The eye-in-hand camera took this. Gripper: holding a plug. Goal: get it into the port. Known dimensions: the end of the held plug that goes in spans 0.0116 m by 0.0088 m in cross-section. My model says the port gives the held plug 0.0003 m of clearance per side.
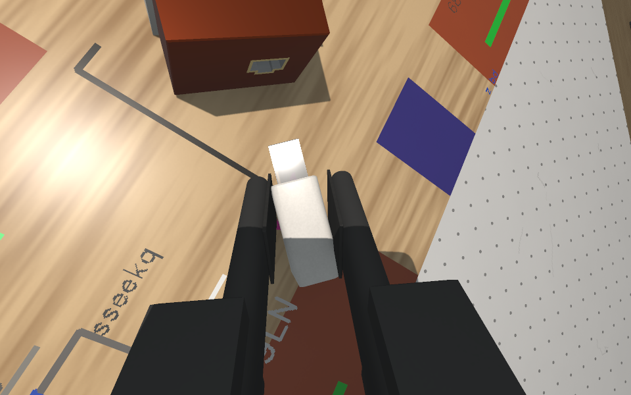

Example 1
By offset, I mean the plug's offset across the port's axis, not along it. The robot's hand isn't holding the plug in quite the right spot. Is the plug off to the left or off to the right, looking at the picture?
It's off to the left.
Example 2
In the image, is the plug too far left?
Yes
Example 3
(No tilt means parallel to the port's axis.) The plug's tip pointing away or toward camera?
away
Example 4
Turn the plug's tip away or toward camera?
toward
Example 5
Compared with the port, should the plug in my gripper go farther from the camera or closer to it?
It should go closer to the camera.
